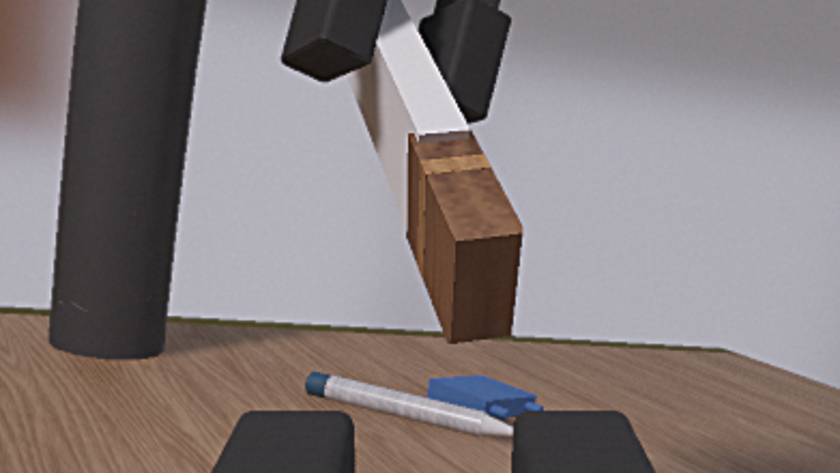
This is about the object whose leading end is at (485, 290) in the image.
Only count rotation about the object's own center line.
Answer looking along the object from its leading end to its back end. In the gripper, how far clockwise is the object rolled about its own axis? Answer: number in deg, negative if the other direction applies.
-31
